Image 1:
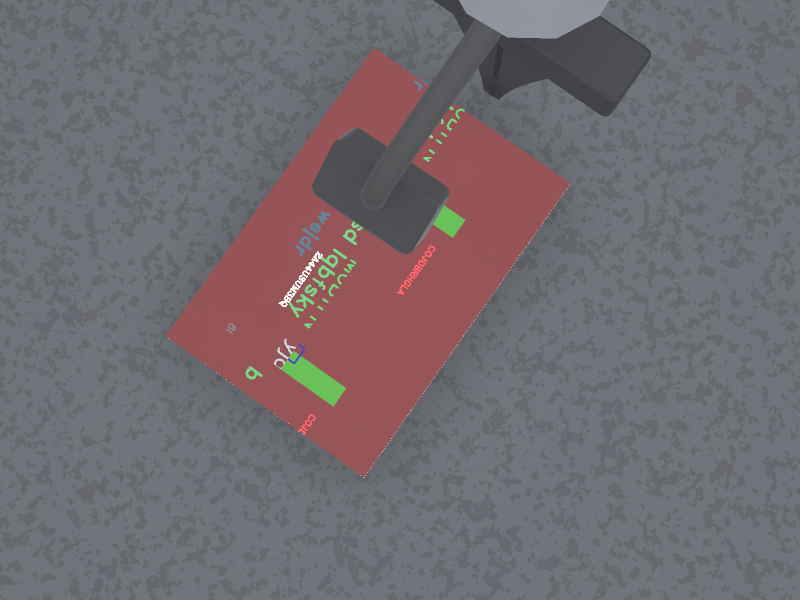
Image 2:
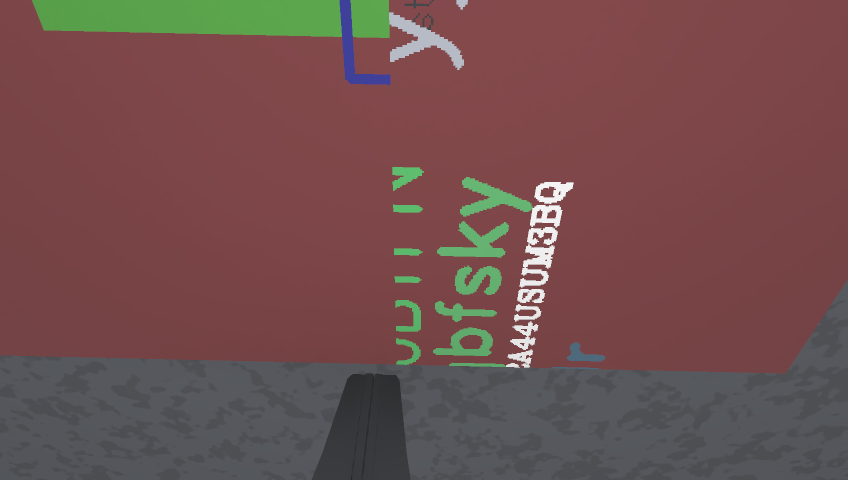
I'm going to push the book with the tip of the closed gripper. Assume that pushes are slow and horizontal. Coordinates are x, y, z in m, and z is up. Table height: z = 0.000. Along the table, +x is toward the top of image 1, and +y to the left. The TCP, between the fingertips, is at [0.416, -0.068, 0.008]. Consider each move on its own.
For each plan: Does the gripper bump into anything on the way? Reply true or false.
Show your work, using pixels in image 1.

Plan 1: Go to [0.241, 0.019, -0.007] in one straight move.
Path of the gripper's tip: [494, 91] to [351, 384]
Height above the table: 0.008 m to -0.007 m
After 0.021 m, a finger hits the book at [485, 125].
Answer: true

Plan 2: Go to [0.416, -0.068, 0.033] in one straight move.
Path of the gripper's tip: [494, 91] to [497, 79]
Height above the table: 0.008 m to 0.033 m
Nothing is in the way.
Answer: false

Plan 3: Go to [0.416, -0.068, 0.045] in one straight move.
Path of the gripper's tip: [494, 91] to [498, 74]
Height above the table: 0.008 m to 0.045 m
Nothing is in the way.
Answer: false

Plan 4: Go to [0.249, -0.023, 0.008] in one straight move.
Path of the gripper's tip: [494, 91] to [420, 370]
Height above the table: 0.008 m to 0.008 m
After 0.021 m, a finger hits the book at [484, 124].
Answer: true

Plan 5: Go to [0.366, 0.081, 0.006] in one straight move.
Path of the gripper's tip: [494, 91] to [247, 175]
Height above the table: 0.008 m to 0.006 m
After 0.025 m, a finger hits the book at [453, 103].
Answer: true
